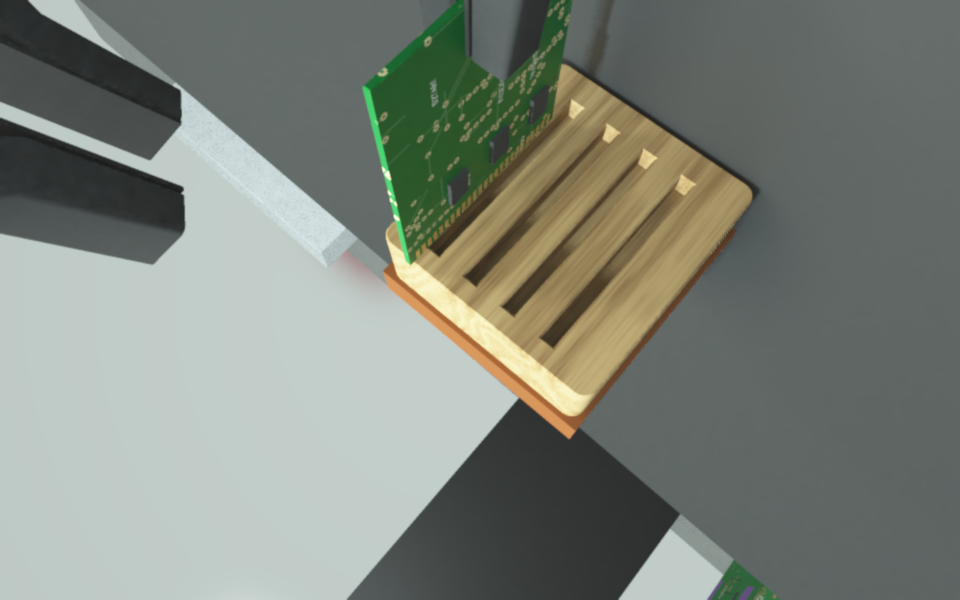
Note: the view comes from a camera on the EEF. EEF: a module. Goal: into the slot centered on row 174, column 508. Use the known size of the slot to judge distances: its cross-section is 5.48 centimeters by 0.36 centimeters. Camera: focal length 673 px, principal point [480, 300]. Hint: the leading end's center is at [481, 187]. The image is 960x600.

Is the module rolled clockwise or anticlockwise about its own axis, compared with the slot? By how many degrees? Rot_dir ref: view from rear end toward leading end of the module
anticlockwise, 1°

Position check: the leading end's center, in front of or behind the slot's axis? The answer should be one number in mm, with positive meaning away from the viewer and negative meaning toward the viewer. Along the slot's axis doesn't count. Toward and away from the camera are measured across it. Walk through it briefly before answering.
Leading end at [481, 187], slot at [508, 174]
Gap along the axis ≈ 2.3 mm
Pushed straight in, it lands at [481, 192]
Its miss has a component of 18.6 px toward the viewer
Scale that way ≈ 3.54 px/mm
Offset = 18.6 / 3.54 = 5.3 mm
Answer: -5.3

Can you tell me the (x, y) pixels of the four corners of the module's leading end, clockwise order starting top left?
[545, 117], [550, 120], [412, 264], [407, 260]

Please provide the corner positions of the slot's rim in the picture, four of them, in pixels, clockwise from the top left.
[571, 101], [582, 108], [439, 255], [428, 246]

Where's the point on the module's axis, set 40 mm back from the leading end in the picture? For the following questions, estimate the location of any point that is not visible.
[483, 78]

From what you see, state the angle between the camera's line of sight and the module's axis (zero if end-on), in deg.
30°

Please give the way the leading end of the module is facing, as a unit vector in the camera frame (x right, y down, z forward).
[0.00, 0.35, 0.94]

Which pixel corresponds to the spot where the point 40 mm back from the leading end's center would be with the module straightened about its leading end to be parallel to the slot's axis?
[481, 77]
